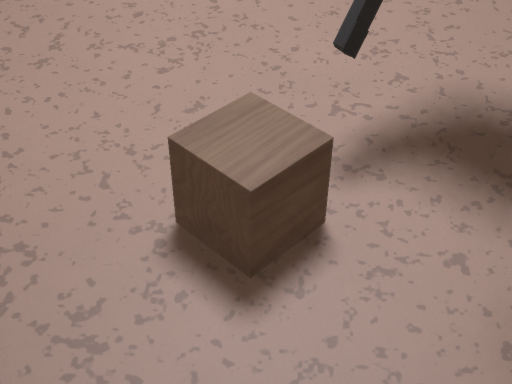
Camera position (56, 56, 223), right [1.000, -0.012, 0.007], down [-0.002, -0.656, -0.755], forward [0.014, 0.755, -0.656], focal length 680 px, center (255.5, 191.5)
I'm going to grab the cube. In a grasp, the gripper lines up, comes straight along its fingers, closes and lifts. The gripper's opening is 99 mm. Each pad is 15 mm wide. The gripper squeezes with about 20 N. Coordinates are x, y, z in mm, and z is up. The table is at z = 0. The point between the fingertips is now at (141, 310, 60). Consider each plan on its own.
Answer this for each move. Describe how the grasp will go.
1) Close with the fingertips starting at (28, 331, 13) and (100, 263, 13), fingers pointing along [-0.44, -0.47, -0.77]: It's held firmly, and lifts cleanly.
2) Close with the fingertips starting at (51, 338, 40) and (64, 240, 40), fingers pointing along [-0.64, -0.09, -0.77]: It's held firmly, and lifts cleanly.
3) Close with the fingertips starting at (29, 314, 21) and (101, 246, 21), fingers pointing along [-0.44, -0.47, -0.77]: It's held firmly, and lifts cleanly.
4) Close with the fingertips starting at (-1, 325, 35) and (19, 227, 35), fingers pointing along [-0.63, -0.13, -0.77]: It slips out of the fingers as they lift.
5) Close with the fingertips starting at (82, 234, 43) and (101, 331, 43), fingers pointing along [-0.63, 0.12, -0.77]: It slips out as the fingers close.
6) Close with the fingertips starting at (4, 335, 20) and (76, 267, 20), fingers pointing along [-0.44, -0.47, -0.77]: It's held firmly, and lifts cleanly.
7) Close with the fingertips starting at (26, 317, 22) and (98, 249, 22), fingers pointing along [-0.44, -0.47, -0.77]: It's held firmly, and lifts cleanly.
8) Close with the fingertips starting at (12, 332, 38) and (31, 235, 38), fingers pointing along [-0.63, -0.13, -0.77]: It slips out of the fingers as they lift.
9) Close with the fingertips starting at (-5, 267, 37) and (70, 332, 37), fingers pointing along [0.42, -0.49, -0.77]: It slips out as the fingers close.
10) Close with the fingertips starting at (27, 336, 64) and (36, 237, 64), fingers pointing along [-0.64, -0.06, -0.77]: The fingers miss it, and close on air.
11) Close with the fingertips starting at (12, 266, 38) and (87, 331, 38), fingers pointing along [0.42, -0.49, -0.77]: It's held firmly, and lifts cleanly.
